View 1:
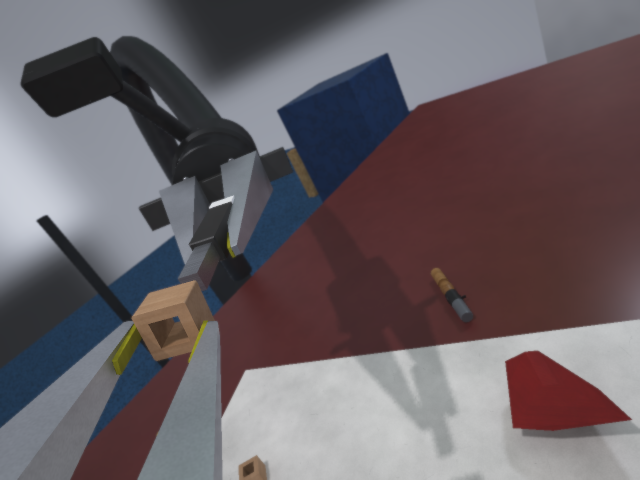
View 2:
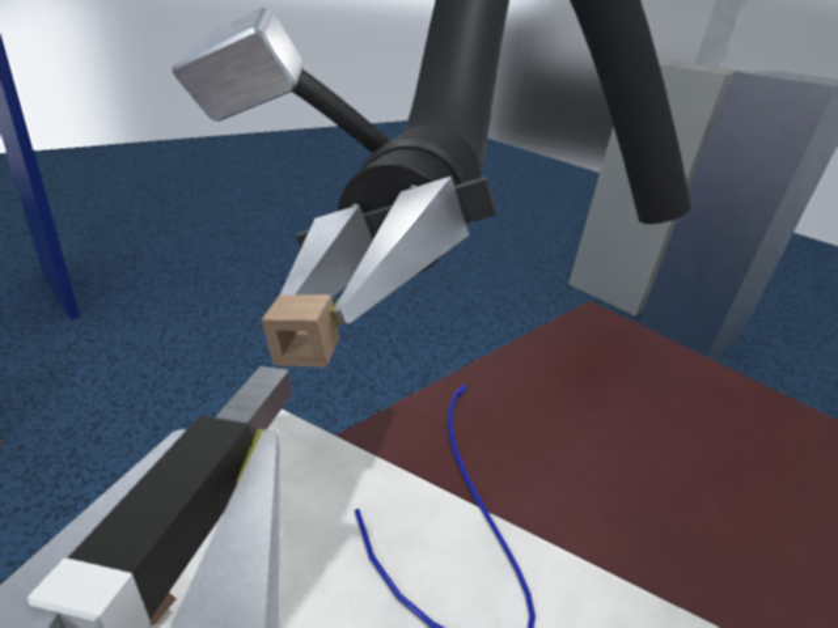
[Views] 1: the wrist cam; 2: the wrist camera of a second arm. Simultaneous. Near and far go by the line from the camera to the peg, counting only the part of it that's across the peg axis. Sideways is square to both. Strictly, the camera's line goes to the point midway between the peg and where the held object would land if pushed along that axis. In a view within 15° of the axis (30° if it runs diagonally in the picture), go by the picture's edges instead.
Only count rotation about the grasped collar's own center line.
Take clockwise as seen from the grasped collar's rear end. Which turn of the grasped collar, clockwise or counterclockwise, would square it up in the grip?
clockwise
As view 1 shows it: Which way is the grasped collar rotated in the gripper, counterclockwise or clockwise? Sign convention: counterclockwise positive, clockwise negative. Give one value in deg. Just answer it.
16
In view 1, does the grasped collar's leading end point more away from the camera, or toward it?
away
